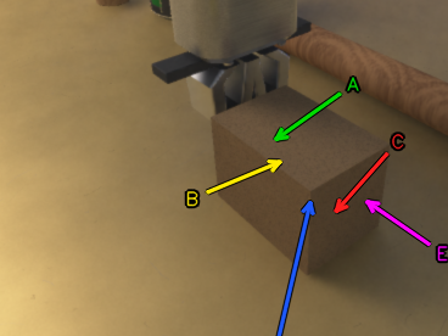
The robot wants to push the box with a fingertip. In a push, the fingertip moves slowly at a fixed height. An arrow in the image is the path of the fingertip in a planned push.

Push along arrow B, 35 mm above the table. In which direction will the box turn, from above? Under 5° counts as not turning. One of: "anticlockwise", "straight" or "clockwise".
straight
